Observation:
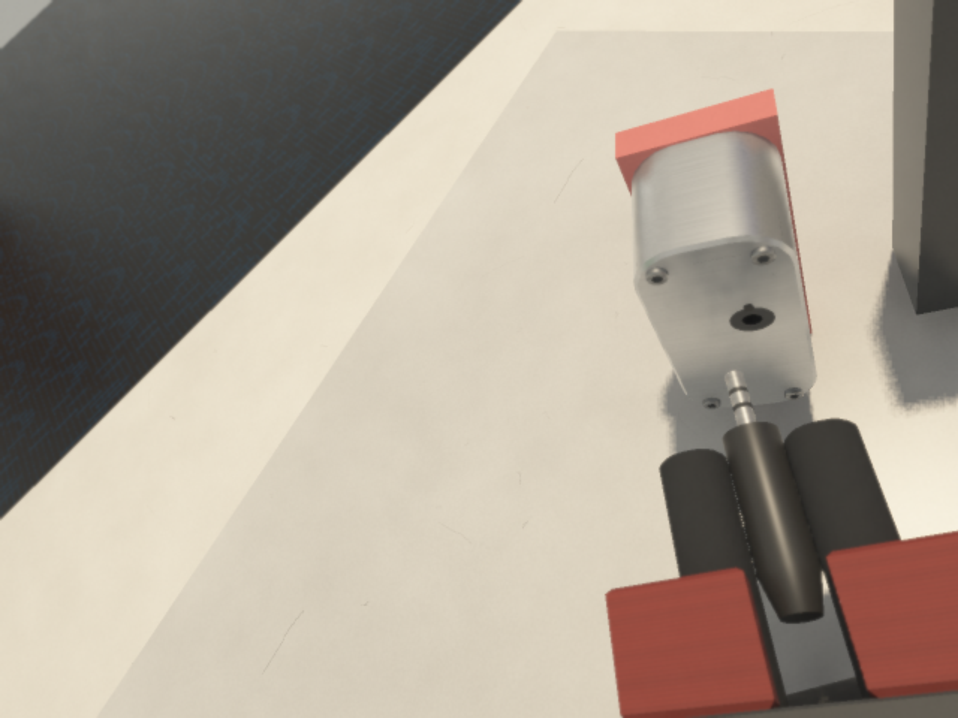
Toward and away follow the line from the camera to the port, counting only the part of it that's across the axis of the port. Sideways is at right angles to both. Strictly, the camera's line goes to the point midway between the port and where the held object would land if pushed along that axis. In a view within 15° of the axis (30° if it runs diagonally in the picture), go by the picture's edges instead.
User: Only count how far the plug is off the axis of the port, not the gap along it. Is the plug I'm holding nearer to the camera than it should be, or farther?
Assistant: It's farther than it should be.
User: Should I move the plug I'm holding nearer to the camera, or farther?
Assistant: I should move it nearer.
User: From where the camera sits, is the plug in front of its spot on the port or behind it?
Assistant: behind
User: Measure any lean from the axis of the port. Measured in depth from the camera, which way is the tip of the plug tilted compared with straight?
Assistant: Away from the camera
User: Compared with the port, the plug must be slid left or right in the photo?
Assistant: Right
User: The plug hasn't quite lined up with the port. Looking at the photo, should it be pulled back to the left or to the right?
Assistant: It should be pulled back to the right.
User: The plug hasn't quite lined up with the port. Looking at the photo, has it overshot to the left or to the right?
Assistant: It has overshot to the left.
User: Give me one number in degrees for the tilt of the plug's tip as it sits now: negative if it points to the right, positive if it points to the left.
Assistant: +8°
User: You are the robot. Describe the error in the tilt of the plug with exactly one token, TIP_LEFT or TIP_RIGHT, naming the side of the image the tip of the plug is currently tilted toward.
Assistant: TIP_LEFT
